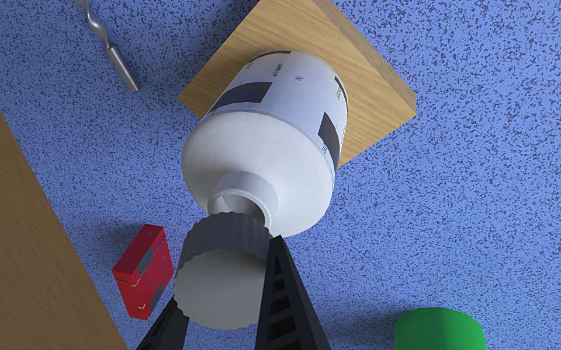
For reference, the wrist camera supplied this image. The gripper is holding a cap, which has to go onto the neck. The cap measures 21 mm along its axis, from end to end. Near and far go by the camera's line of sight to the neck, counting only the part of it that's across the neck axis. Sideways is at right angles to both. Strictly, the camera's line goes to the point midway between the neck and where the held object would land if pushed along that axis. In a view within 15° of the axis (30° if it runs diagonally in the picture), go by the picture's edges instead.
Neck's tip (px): (238, 216)
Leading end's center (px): (229, 250)
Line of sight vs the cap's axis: 37°
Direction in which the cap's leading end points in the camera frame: [-0.07, -0.43, 0.90]

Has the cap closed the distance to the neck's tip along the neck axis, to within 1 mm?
No
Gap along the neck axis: 1.81 cm
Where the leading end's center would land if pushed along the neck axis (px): (244, 216)
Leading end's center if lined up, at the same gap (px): (222, 249)

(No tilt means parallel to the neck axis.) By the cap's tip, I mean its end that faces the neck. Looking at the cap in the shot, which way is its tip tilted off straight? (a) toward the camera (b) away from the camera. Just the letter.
b

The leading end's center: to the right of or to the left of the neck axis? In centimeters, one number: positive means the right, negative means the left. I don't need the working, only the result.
0.24

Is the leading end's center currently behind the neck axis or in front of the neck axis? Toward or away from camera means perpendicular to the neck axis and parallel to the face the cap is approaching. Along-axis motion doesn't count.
In front

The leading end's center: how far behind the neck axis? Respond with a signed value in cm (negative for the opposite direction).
-0.11

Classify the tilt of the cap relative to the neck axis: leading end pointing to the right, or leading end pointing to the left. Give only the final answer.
Left

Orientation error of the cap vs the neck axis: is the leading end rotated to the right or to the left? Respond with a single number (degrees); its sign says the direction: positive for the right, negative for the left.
-12
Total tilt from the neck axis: 20°
